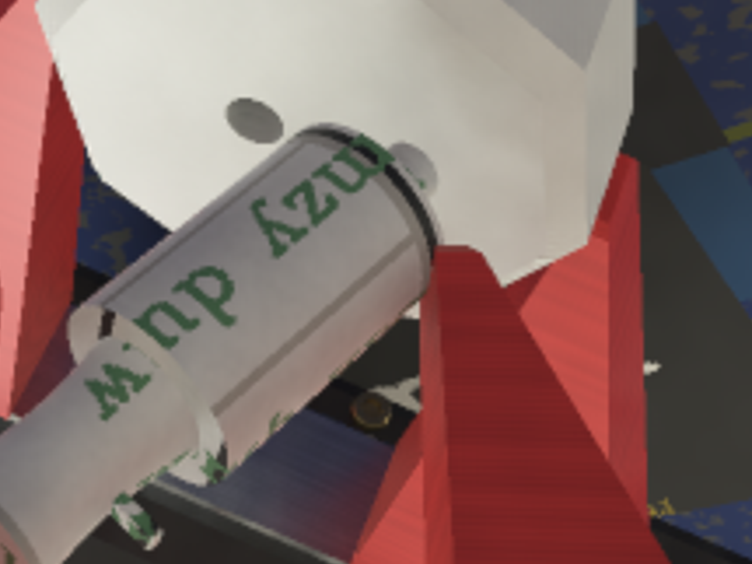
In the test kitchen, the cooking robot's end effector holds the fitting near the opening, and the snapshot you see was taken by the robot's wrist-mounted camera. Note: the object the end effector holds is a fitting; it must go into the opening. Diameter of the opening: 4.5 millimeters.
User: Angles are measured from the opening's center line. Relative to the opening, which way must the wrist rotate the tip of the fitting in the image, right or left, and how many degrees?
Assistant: Left, 21 degrees
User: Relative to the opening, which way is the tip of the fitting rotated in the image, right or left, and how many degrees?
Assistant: Right, 21 degrees
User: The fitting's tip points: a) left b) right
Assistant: b
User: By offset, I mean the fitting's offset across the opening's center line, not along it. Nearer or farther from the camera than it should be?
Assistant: nearer
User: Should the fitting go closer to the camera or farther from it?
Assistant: Farther
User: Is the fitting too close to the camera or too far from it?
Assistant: Too close
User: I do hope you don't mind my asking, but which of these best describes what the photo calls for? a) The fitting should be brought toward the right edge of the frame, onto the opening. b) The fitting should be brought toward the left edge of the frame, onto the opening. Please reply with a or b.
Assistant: b
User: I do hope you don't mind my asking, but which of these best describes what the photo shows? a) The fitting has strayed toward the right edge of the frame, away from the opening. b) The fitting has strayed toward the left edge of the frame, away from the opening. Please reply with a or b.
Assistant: a
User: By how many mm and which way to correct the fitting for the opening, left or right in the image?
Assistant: 11.1 mm left
